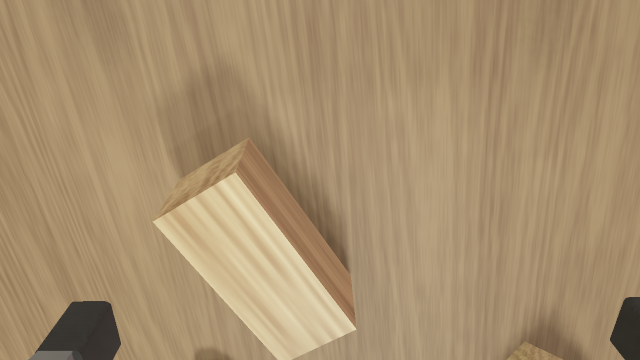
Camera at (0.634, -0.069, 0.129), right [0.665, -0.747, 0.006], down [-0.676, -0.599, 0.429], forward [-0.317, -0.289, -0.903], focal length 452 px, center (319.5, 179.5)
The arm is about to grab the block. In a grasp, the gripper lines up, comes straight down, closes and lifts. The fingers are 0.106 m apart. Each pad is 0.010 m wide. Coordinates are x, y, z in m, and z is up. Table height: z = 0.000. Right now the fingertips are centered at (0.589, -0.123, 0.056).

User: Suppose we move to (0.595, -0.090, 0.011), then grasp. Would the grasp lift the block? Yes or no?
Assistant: No
